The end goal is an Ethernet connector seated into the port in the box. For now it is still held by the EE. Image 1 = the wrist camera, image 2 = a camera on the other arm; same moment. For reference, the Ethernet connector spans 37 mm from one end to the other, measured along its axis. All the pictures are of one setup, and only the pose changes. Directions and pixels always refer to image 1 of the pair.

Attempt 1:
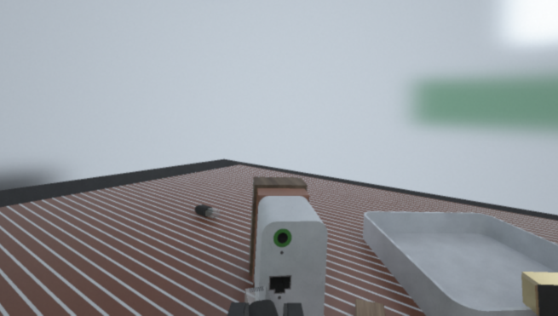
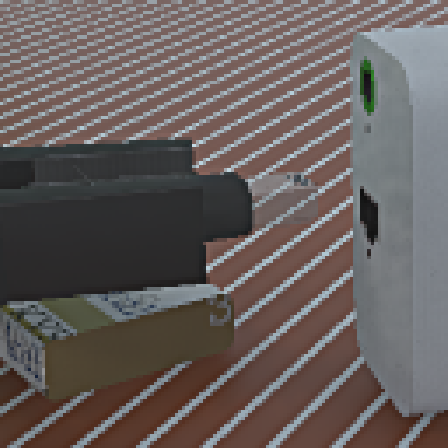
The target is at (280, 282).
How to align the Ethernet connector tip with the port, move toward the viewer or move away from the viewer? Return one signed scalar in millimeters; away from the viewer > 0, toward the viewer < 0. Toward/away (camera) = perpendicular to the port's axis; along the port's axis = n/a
+3.1

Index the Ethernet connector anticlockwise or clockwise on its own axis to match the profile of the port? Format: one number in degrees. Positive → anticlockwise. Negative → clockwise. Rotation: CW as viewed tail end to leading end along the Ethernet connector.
0

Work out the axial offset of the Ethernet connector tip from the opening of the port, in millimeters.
8.9 mm

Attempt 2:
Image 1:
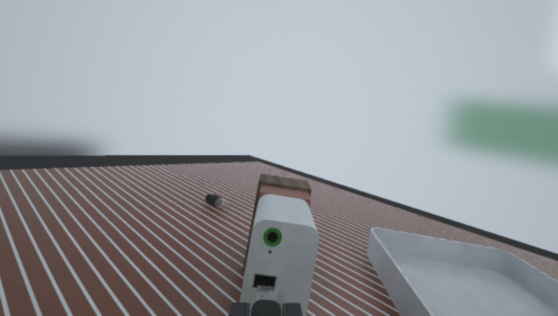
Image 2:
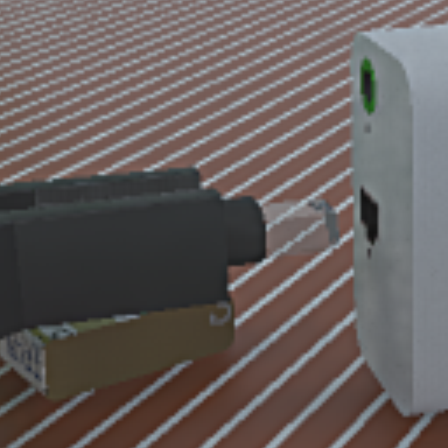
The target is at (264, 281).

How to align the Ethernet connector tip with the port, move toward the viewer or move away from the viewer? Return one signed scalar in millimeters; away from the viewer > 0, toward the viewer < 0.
-0.2

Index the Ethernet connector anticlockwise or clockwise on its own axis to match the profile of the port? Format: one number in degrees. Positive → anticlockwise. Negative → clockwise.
-3

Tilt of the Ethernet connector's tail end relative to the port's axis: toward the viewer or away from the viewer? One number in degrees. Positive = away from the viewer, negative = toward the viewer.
0

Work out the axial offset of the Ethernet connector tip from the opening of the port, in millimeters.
8.6 mm
